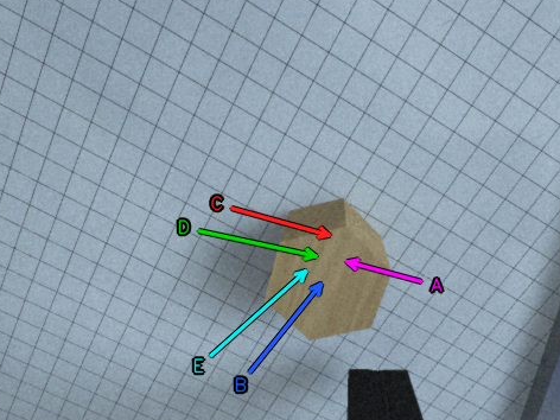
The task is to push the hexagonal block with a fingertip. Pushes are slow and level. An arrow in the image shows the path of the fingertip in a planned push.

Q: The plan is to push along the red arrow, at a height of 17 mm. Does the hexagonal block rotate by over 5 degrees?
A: Yes
